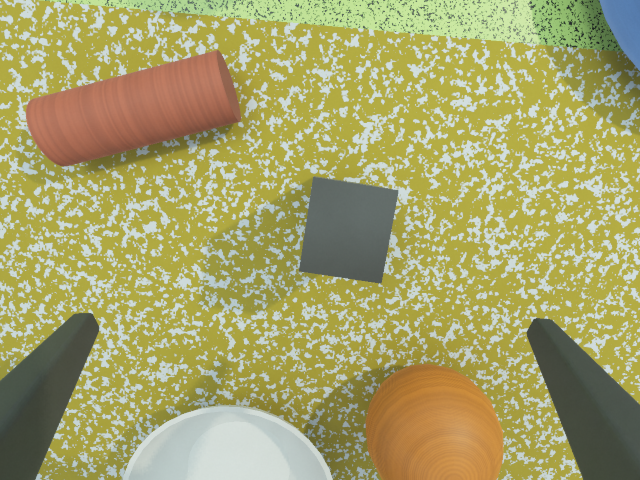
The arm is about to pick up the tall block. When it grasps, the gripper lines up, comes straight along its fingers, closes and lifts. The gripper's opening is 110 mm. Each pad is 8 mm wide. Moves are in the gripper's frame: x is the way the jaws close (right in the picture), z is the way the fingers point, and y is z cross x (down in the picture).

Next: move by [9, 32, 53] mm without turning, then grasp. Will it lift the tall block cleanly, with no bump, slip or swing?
No.

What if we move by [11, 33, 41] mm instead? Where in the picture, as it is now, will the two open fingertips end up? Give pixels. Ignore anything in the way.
[200, 292] and [486, 296]

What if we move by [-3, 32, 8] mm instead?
[131, 367] and [476, 371]
